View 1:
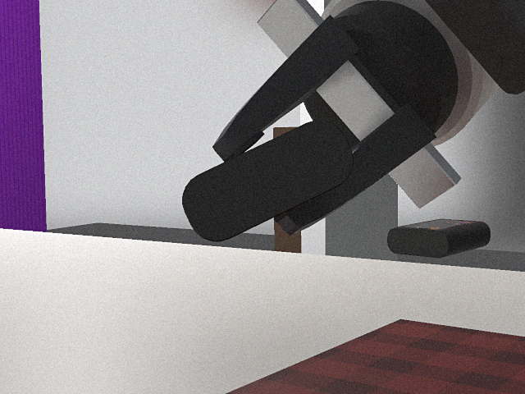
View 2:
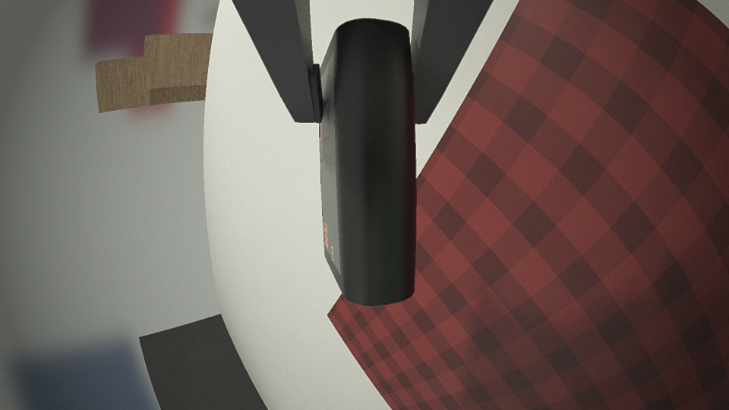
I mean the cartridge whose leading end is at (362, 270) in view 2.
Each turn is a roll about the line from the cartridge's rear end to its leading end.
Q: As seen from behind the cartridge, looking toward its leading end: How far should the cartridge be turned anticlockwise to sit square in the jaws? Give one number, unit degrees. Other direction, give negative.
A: -16
